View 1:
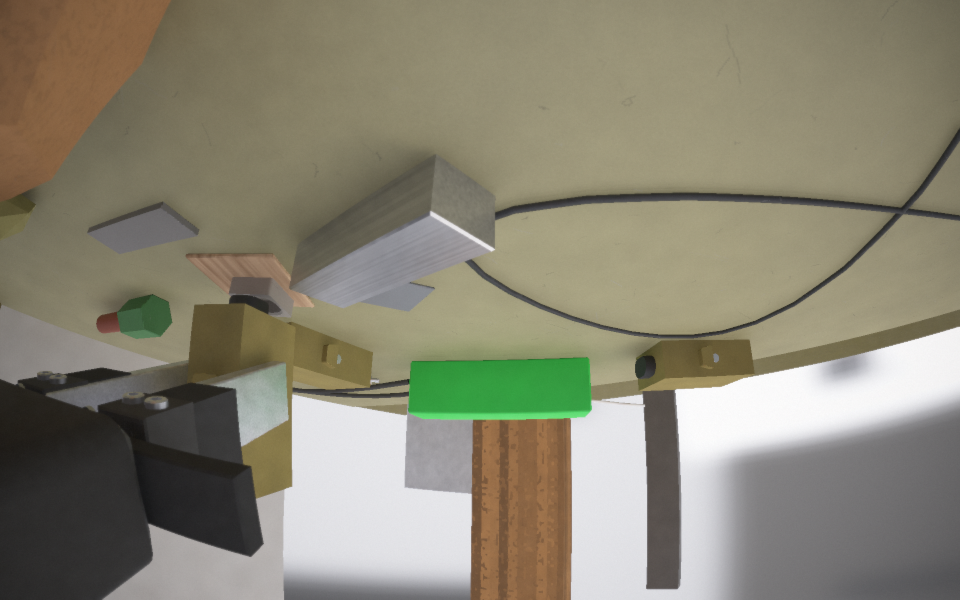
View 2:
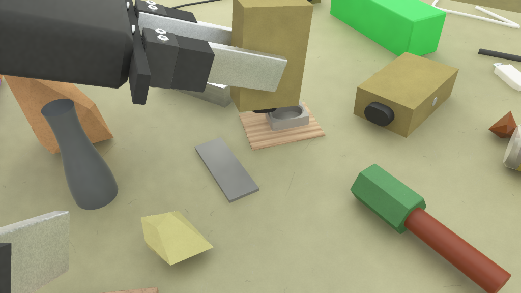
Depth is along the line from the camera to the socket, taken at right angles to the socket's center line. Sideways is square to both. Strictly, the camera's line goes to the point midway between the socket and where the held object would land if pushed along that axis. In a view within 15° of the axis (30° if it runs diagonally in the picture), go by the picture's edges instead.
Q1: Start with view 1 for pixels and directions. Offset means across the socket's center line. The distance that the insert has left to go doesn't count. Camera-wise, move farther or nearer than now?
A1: Farther
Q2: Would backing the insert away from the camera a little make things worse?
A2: No
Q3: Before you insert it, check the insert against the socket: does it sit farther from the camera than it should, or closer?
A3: Closer
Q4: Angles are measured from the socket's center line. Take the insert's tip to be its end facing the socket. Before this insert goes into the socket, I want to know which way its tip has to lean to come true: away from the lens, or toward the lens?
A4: Away from the lens
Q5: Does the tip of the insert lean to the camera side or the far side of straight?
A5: It leans to the camera side, by 5°.
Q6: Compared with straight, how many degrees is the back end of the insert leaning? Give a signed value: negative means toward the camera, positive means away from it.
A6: +5°
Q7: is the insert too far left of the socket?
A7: yes
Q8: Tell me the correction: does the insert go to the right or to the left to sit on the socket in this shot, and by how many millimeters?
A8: To the right, 5 millimeters
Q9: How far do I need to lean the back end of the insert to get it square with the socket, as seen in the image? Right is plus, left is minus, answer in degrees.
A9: -5°
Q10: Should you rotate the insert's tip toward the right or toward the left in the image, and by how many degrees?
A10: Toward the right, 5°
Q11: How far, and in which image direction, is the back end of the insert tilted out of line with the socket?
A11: 5° to the right
